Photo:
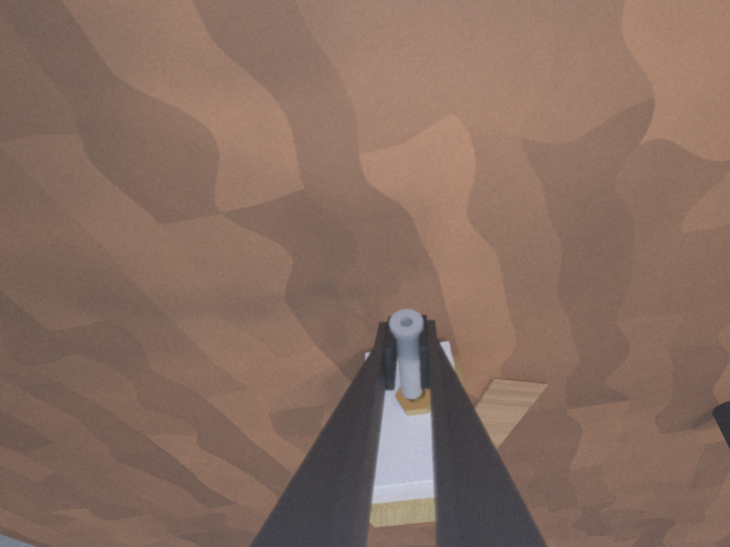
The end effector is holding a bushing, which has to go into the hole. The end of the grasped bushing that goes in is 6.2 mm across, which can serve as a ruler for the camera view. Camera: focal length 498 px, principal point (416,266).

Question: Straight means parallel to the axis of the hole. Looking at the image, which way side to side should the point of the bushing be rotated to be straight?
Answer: Right

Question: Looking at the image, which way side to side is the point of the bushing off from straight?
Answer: Left

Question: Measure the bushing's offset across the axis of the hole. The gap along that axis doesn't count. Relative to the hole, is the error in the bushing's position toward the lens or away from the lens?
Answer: Toward the lens
